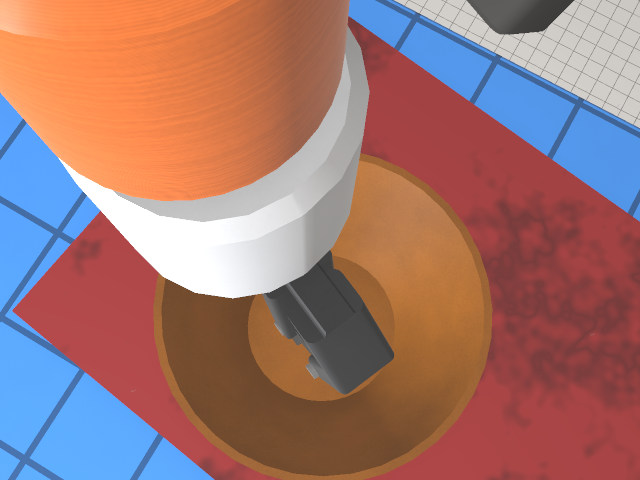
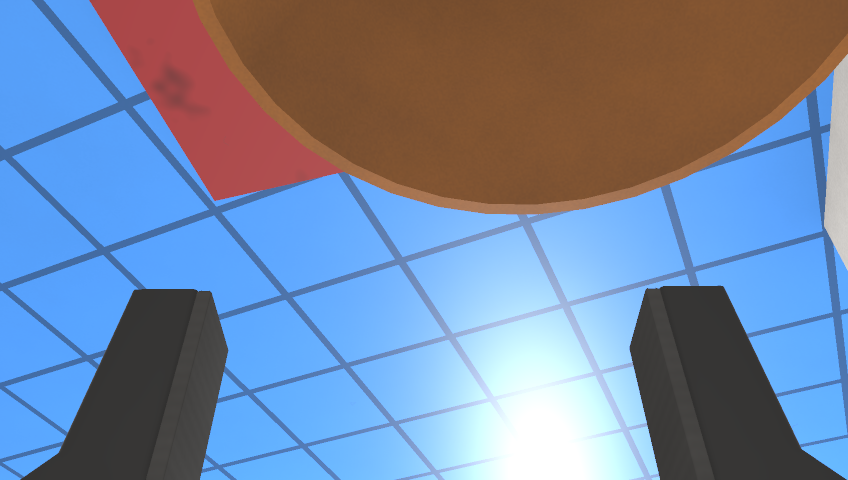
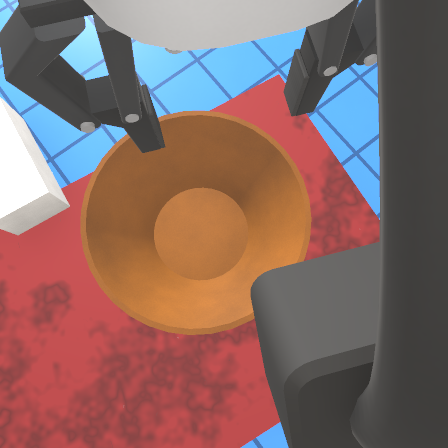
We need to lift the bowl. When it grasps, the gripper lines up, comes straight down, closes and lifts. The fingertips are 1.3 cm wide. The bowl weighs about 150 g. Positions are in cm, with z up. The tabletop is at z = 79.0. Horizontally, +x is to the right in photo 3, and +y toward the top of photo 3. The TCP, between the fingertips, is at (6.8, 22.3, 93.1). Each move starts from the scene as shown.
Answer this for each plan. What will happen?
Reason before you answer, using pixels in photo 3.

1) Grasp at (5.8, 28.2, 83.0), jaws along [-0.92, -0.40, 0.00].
Open fingertips: (176, 128) and (246, 100)
Their height above the table: 4.0 cm
Way in: a finger hits the bowl at (171, 114).
Answer: A finger hits the bowl on the way in.

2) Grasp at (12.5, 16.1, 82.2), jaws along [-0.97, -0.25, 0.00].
Open fingertips: (270, 293) and (349, 272)
Their height above the table: 3.2 cm
Way in: a finger hits the bowl at (275, 293).
Answer: A finger hits the bowl on the way in.
